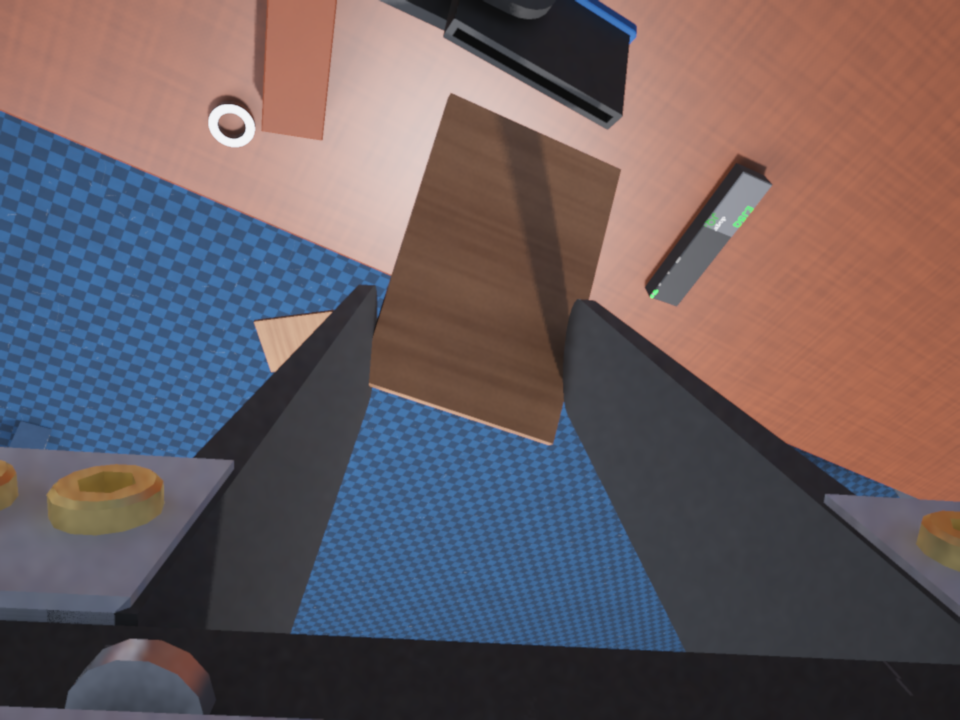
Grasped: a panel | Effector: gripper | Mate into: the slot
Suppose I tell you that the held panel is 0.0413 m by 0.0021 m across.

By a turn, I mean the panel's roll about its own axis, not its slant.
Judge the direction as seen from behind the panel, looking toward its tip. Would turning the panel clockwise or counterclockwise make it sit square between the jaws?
Counterclockwise
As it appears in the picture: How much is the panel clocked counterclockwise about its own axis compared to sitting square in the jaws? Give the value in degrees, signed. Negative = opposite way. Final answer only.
-15
